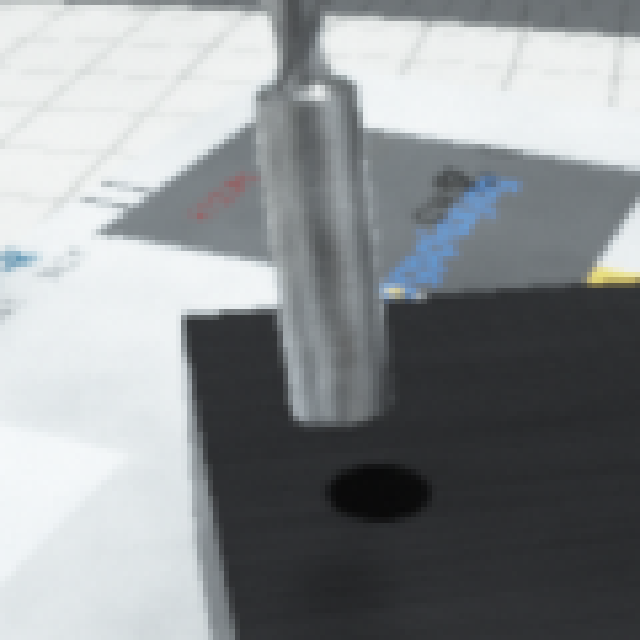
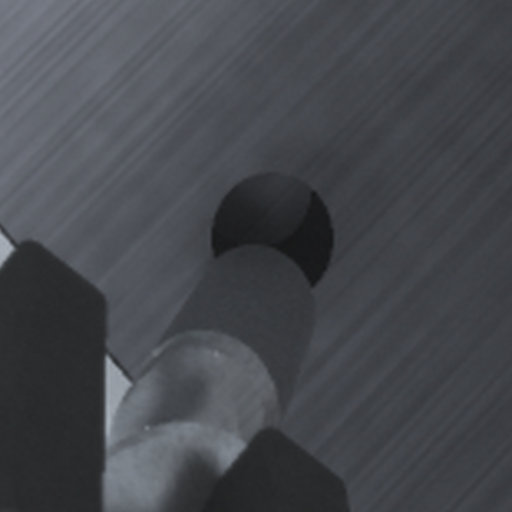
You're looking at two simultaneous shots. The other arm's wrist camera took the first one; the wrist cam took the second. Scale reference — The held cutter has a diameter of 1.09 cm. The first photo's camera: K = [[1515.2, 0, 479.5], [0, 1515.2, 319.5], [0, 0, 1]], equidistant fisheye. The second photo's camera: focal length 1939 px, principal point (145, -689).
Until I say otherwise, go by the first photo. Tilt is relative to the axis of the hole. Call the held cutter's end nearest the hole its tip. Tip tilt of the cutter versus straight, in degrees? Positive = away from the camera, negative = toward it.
-9°
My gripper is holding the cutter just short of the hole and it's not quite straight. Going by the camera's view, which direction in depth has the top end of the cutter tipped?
Away from the camera
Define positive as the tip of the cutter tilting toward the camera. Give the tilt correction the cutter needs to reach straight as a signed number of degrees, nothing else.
-9
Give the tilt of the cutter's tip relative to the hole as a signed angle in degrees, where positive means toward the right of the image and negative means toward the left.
+7°
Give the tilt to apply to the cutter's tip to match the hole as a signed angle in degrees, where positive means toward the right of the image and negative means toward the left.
-7°
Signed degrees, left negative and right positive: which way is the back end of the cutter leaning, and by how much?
-7°
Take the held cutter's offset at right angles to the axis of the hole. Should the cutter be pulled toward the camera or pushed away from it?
pushed
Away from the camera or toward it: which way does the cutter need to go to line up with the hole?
away
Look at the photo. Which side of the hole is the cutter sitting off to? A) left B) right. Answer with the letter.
A
